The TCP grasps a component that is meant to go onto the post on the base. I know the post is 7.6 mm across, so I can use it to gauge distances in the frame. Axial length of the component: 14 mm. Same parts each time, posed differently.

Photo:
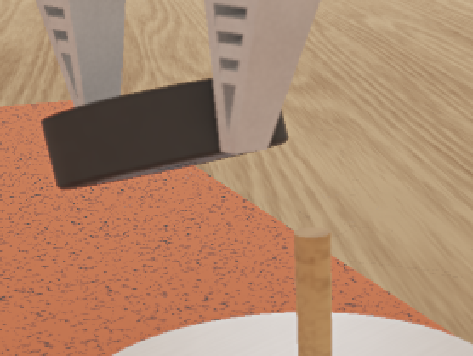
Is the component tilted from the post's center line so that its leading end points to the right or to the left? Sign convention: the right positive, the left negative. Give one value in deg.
10.5

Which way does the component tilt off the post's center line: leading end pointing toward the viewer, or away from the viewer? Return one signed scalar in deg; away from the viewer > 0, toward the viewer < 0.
-14.4

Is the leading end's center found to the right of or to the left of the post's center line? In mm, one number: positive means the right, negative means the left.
-27.5

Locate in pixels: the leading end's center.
(175, 166)

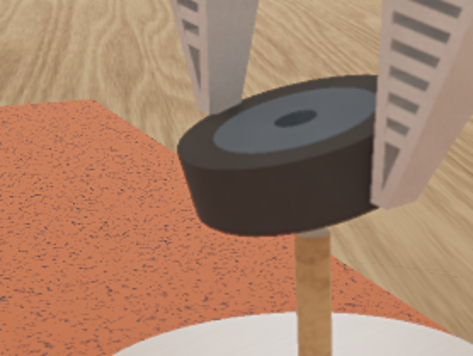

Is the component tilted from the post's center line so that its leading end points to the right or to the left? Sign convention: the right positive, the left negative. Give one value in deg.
12.6

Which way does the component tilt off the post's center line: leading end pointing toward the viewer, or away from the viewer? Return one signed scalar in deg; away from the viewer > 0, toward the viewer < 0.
7.0

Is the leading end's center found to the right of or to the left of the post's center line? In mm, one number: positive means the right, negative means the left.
0.5

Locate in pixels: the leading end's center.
(313, 184)

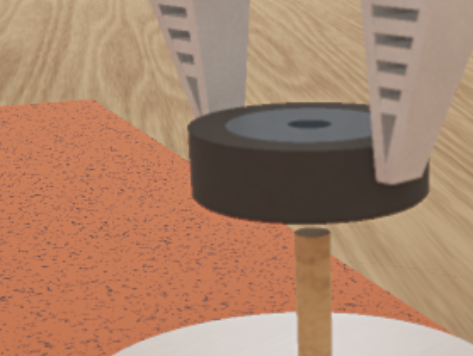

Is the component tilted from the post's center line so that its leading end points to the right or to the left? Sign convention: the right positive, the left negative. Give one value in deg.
0.0

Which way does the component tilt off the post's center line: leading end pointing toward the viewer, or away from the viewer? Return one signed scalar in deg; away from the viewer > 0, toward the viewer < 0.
0.0

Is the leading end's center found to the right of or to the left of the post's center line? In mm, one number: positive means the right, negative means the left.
0.0

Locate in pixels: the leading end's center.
(311, 193)

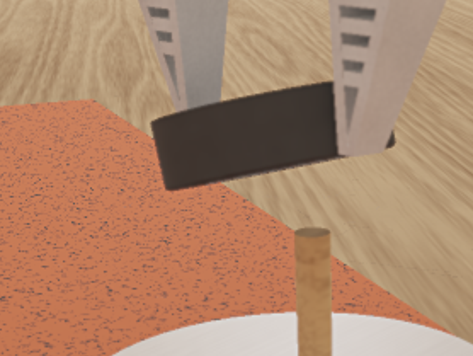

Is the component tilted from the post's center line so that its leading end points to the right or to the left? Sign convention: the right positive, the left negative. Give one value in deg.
10.3

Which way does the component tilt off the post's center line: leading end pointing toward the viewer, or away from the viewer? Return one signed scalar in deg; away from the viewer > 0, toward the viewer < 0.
-14.1

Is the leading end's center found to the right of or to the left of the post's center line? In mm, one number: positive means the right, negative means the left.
-5.8

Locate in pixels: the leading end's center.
(282, 169)

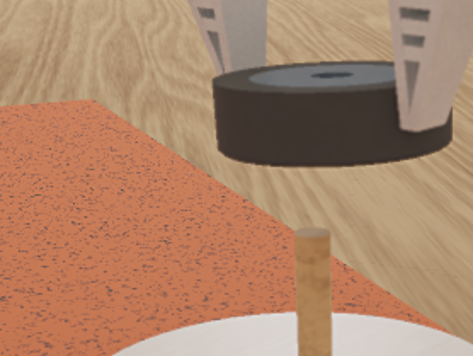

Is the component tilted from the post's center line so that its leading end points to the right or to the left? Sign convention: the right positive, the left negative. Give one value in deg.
1.9

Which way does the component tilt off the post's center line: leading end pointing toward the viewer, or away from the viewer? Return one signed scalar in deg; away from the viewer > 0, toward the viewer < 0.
-2.0

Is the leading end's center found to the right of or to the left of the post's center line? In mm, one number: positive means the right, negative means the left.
5.2

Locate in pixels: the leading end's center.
(335, 144)
